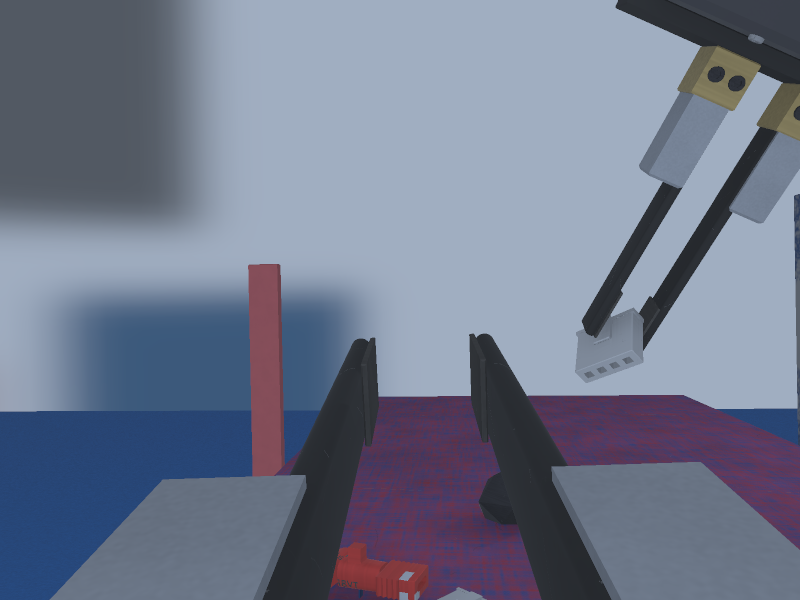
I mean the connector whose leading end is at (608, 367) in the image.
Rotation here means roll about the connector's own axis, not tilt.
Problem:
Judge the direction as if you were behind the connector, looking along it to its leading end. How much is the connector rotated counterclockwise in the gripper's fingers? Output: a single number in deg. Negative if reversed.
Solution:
26

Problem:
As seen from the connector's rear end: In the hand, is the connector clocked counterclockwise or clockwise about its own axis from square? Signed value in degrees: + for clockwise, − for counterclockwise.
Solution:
-26
